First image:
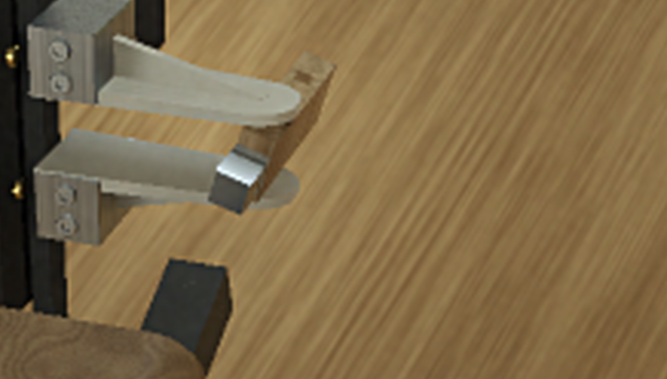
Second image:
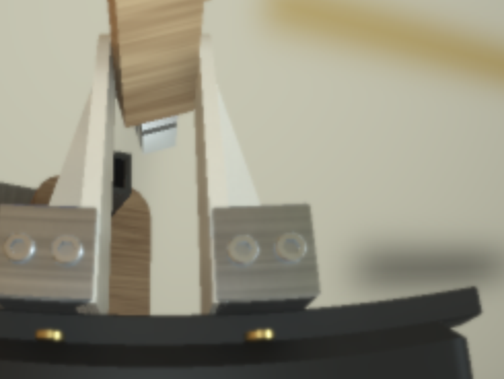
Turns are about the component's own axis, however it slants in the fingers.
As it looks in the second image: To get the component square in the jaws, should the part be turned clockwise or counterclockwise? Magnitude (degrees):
Clockwise, 16°
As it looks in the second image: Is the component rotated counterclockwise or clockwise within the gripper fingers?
Counterclockwise
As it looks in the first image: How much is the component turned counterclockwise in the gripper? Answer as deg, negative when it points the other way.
-16
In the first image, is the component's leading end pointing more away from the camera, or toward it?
Toward
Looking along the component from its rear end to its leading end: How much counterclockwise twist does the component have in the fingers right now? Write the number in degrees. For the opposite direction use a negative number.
16
